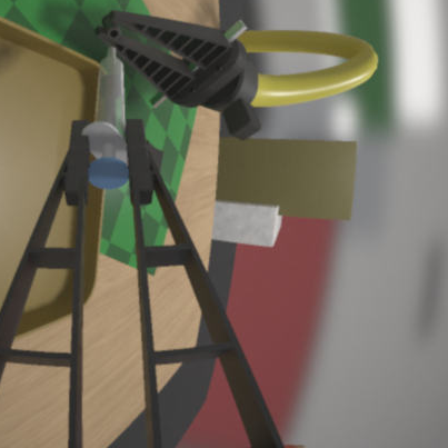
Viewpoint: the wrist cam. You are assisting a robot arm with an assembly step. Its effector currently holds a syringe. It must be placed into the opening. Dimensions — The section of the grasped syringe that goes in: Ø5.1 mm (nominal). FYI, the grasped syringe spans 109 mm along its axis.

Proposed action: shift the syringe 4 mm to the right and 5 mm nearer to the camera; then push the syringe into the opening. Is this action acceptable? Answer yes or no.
No. Swing the syringe's rear end 7° to the right and 2° further from the camera, pivoting on its tip. Then make that move, and slide it straight in.
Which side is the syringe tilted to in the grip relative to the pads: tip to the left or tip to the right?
right
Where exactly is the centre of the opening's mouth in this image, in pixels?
(114, 33)
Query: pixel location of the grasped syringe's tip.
(111, 49)
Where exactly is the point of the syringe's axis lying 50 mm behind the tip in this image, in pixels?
(110, 90)
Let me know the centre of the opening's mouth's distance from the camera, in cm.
22.1 cm
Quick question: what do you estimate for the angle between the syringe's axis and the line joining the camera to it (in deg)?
25°
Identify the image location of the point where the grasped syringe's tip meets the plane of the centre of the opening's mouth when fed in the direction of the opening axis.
(109, 42)
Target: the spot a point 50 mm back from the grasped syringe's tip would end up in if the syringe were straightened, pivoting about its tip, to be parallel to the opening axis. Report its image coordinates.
(123, 91)
